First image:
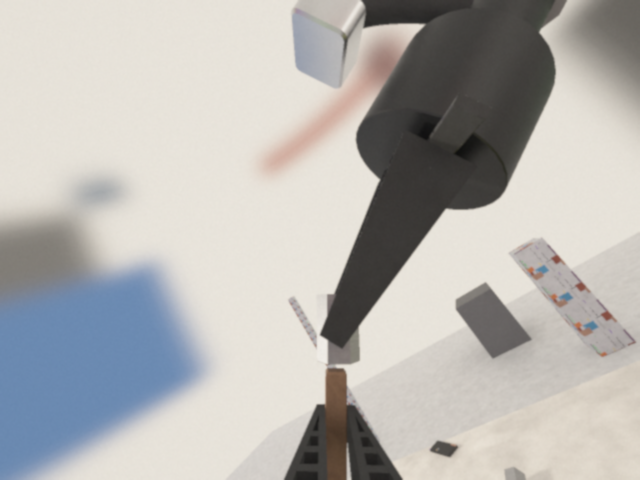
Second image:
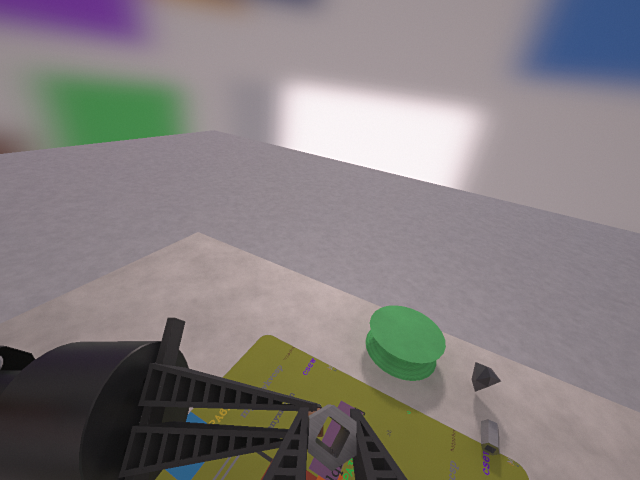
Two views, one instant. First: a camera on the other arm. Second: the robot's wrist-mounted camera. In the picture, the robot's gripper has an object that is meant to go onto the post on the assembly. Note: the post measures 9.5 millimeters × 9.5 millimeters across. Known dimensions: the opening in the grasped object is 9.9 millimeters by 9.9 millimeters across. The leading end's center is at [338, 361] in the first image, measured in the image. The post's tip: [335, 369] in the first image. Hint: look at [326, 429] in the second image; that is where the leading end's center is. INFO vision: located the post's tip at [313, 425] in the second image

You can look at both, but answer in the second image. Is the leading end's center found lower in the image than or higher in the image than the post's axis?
lower
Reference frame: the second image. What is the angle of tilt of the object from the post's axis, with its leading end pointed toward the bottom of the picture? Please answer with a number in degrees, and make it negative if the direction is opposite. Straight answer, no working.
2
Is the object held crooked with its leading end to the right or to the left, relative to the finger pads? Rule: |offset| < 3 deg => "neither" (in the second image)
neither
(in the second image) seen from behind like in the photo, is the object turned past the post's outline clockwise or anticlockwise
clockwise
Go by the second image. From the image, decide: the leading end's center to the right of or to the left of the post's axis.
right
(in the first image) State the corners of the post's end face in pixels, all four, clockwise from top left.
[327, 367], [343, 368], [345, 372], [327, 371]
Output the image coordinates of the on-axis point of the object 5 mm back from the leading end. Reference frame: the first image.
[338, 350]
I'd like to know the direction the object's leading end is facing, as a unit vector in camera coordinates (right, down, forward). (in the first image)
[0.01, 0.97, -0.22]
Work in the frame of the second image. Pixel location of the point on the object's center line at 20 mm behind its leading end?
[330, 433]
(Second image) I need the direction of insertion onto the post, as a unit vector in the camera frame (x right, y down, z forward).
[-0.02, 0.47, 0.88]
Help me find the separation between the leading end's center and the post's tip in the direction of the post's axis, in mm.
3
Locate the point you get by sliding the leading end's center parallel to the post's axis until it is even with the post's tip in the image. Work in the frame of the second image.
[326, 429]
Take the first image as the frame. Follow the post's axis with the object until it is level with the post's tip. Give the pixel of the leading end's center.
[338, 366]
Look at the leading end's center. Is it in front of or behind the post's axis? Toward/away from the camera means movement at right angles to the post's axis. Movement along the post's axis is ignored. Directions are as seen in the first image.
behind
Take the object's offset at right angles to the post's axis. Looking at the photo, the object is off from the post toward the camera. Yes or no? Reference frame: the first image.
No
